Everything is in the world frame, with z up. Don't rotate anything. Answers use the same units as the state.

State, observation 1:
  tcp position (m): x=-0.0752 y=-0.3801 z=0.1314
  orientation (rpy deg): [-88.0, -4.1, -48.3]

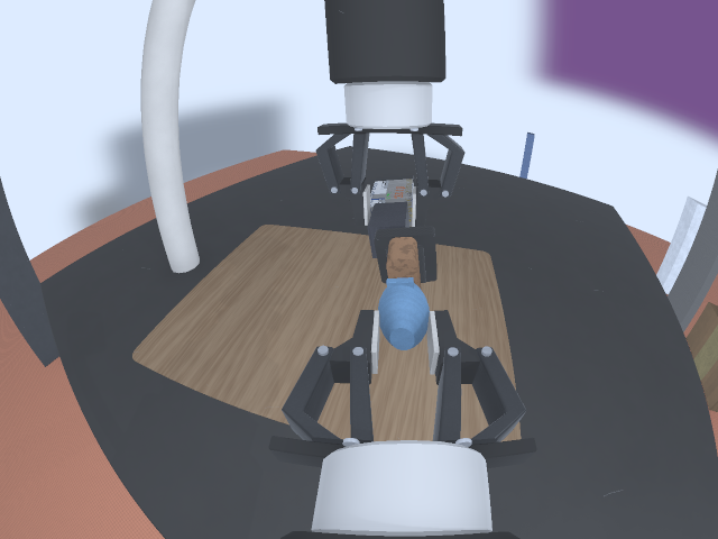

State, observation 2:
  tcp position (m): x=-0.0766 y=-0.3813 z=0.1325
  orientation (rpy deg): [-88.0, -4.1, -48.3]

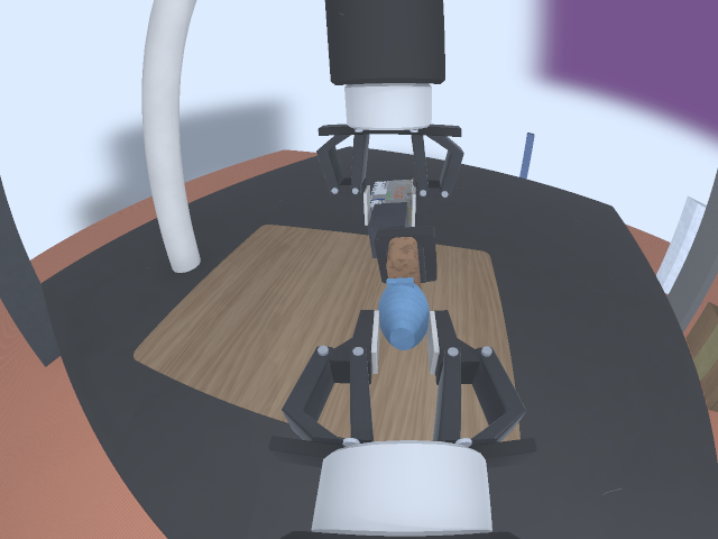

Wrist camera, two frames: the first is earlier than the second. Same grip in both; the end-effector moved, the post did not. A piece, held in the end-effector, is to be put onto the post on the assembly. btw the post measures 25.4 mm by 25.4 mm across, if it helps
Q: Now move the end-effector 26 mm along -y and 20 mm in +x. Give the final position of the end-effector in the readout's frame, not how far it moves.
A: x=-0.0566 y=-0.4073 z=0.1325
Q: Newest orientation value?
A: [-88.0, -4.1, -48.3]
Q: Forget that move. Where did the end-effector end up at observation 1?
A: x=-0.0752 y=-0.3801 z=0.1314
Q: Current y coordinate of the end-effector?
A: -0.3813
